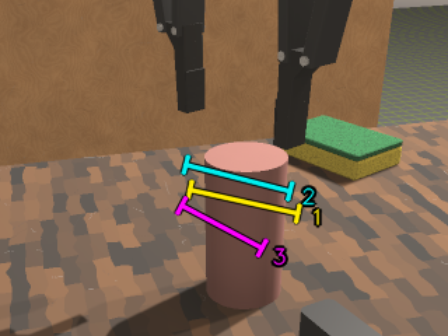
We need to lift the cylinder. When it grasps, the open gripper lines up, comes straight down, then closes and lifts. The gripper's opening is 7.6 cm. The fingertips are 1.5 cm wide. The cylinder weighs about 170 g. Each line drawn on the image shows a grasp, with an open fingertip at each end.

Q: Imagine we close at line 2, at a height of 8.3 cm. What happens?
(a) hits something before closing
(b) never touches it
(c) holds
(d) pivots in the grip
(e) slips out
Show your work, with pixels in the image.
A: Open fingertips: (185, 164) and (290, 191)
Way in: clear.
The fingers overlap it by 1.2 cm from their tips.
Width at the pads: 5.0 cm
Once gripped, the pads press on it head-on.
Weight: about 170 g
Center of mass: (244, 226), 0.7 cm horizontally from the middle of where it's gripped
The pads can hold that.
Answer: c
